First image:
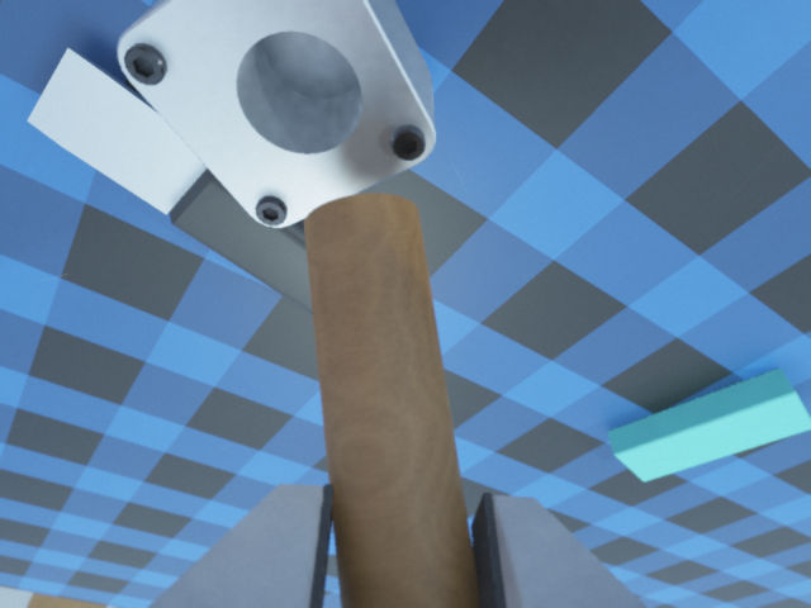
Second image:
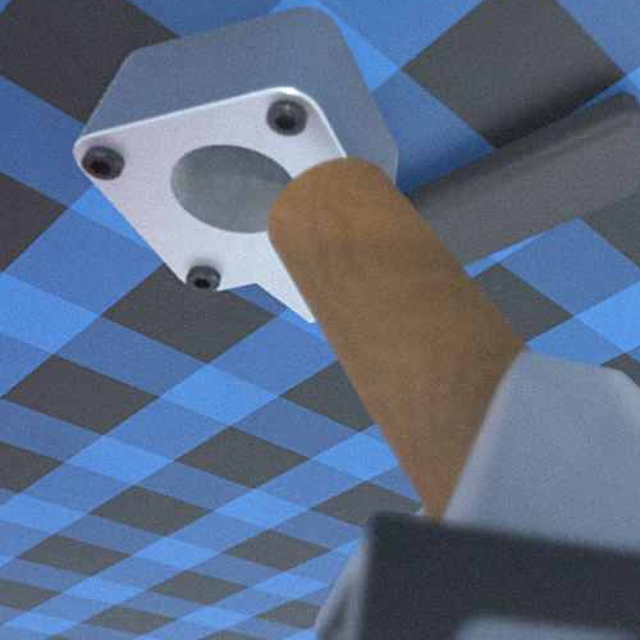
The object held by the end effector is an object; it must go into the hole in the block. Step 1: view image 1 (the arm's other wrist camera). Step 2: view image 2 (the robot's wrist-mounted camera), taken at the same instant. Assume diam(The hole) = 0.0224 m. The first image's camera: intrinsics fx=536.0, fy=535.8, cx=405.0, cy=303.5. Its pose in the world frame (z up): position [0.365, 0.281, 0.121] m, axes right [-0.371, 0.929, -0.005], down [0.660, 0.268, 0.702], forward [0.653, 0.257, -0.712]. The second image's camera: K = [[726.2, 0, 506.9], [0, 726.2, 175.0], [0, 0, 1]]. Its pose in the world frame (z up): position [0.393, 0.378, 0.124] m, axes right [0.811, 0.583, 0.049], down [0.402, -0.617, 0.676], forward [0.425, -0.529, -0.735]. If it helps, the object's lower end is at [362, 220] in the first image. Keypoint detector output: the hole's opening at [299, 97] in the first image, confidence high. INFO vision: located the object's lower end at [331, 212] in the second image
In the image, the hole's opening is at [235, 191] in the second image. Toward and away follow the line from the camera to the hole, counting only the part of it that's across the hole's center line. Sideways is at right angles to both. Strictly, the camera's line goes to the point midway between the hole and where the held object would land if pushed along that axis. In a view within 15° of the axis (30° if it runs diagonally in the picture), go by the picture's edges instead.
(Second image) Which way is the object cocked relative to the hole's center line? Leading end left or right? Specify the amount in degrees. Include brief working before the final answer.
Leading end at [331, 212]
30 mm back along its center line: [420, 338]
If it were straight, that would be at [303, 372]
The difference has a component of 104.5 px right
At about 7.37 px/mm, that's 104.5 / 7.37 = 14.2 mm
Its back end leans asin(14.2 / 30) = 28° that way, so its leading end points left
Answer: 28 degrees left

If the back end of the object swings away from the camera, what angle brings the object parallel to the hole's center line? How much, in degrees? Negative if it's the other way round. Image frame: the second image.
14

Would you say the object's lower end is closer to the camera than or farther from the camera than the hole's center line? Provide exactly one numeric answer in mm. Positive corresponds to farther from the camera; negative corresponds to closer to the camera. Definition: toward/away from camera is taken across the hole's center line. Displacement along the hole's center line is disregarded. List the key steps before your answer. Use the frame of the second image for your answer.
The second image: leading end at [331, 212], hole at [235, 191]
The first image: leading end at [362, 220], hole at [299, 97]
Let g be the gap along the axis, d the offset away from the second image's camera, and s the offset to the right in the second image
s ≈ 16.3 mm
In the second image it looks -1.0 mm out along the axis: 0.72 g + 0.69 d - 0.06 s = -1.0
In the first image it looks 17.5 mm across the axis (right is positive): -0.95 d + 0.31 s = 17.5
Solving: g = 12.5 mm, d = -13.1 mm
Answer: -13.1
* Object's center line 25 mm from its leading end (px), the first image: [378, 352]
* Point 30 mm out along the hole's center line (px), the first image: [268, 189]
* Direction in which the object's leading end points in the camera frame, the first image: [-0.14, -0.95, 0.26]
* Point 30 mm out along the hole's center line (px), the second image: [190, 329]
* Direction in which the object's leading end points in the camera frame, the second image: [-0.56, -0.55, 0.62]
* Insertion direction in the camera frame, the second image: [-0.05, -0.68, 0.73]
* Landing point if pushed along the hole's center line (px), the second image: [341, 161]
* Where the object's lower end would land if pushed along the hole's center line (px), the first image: [365, 184]

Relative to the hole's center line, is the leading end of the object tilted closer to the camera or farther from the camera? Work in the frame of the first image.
Closer
